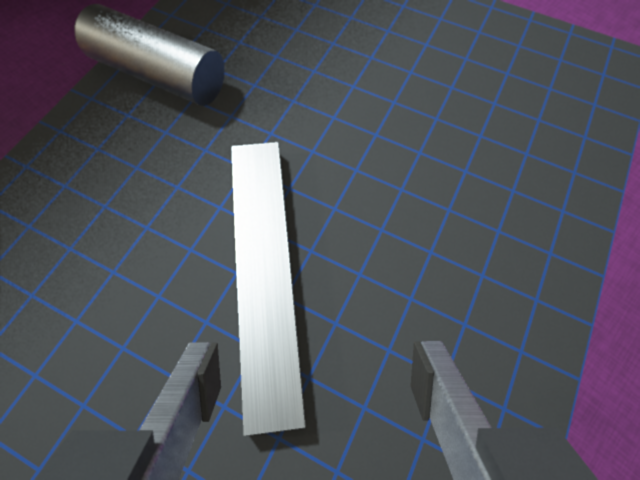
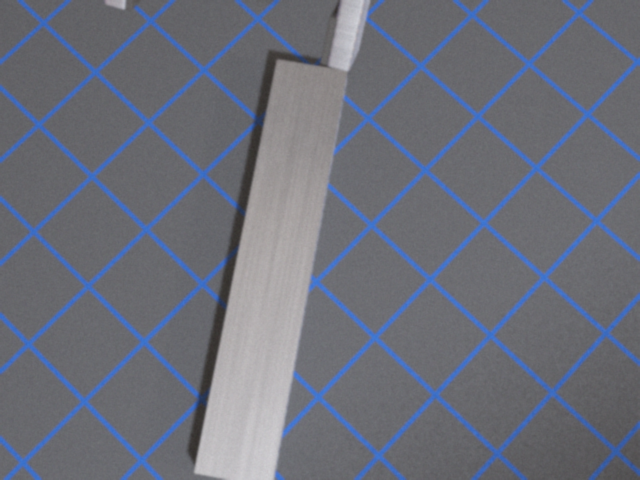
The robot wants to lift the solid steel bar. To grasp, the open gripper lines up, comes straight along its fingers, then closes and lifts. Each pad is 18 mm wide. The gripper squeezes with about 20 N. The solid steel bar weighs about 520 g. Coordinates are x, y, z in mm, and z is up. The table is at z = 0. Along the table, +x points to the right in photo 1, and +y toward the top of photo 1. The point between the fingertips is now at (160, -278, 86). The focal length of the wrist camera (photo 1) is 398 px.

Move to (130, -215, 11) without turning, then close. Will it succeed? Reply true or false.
true

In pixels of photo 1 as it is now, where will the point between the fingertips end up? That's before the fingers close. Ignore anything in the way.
(264, 265)

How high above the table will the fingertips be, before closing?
11 mm

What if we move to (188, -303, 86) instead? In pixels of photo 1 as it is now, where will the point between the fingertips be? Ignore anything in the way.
(403, 448)

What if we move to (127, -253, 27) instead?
(250, 325)

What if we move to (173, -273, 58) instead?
(348, 360)

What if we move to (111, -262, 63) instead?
(197, 332)
